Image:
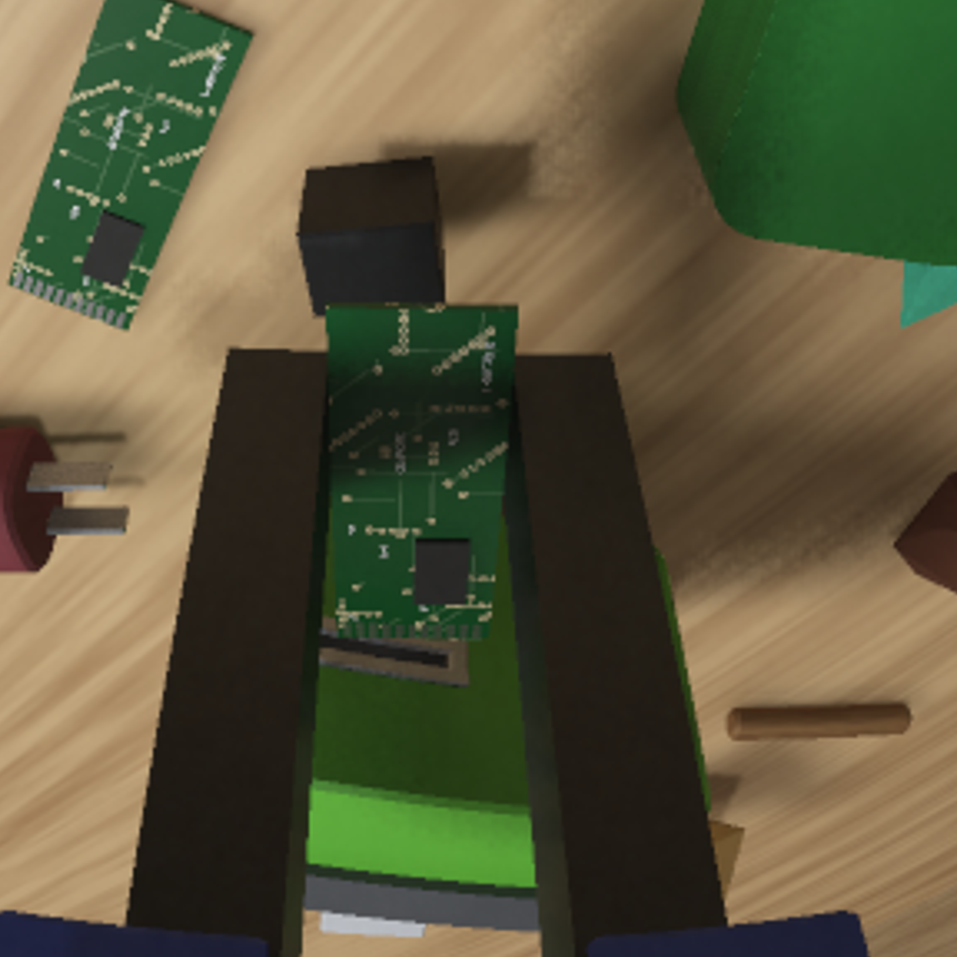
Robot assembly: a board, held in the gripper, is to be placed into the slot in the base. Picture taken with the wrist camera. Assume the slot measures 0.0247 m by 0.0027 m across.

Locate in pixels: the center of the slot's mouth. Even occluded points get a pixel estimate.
(377, 647)
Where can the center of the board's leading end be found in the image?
(412, 635)
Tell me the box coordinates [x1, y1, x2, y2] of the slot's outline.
[303, 628, 449, 665]
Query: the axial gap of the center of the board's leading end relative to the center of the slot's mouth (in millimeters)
10.6 mm
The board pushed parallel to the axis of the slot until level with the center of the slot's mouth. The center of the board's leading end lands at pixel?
(395, 671)
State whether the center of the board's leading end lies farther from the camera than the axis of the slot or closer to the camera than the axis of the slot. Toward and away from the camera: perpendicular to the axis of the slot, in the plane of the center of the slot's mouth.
closer
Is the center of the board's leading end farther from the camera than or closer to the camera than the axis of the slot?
closer
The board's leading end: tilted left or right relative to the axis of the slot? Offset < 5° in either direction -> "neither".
right
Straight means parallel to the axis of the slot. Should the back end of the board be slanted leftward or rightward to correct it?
It should be slanted rightward.
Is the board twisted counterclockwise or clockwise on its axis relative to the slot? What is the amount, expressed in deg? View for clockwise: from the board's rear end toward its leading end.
0°
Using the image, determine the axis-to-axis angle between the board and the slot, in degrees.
15°
